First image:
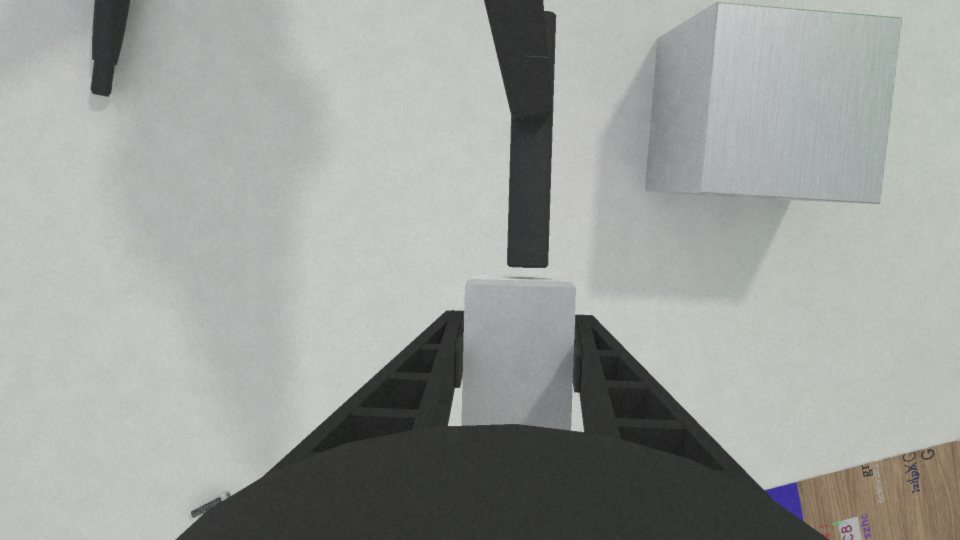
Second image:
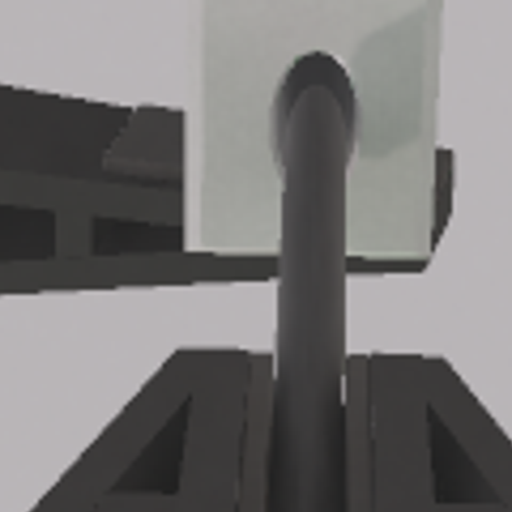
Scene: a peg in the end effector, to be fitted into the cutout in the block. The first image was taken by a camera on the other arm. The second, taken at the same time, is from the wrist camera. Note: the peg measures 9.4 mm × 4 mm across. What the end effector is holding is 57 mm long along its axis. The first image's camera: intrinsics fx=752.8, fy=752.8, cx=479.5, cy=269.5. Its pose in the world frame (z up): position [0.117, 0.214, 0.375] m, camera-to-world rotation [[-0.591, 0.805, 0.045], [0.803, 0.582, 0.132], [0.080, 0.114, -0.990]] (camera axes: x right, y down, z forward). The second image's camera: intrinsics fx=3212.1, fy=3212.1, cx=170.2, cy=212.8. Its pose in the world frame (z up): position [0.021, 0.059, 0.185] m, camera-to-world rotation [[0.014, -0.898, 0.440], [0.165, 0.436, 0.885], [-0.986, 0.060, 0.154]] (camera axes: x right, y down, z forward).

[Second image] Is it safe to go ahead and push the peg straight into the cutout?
Yes. It's lined up and straight, so guide it straight in.
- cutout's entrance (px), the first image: (527, 278)
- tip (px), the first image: (527, 267)
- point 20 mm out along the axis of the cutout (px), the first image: (529, 189)
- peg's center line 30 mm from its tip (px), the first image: (531, 133)
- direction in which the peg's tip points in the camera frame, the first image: [-0.03, 1.00, 0.06]
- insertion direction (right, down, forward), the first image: [-0.03, 1.00, 0.06]
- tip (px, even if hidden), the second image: (315, 144)
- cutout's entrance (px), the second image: (316, 127)
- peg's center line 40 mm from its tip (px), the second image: (306, 489)
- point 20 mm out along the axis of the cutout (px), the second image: (312, 280)
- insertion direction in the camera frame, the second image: [0.05, -0.49, 0.87]
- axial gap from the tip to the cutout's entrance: 2.4 mm
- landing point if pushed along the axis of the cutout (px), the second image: (316, 127)
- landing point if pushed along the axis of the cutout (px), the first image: (527, 278)
